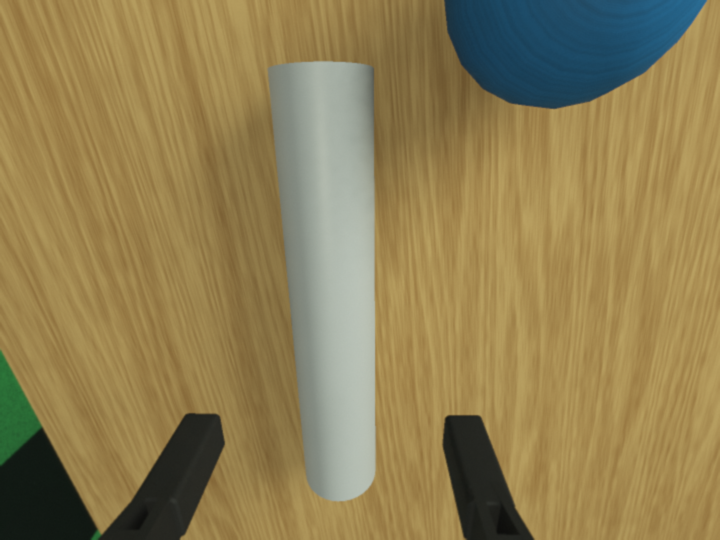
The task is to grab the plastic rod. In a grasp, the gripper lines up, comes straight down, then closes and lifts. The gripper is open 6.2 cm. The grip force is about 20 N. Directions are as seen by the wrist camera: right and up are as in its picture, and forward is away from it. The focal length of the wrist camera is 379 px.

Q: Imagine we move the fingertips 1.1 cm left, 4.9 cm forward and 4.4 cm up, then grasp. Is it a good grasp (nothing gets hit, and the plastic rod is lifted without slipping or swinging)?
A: Yes.

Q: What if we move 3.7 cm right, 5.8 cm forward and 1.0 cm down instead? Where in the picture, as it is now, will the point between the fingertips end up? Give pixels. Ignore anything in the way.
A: (426, 396)
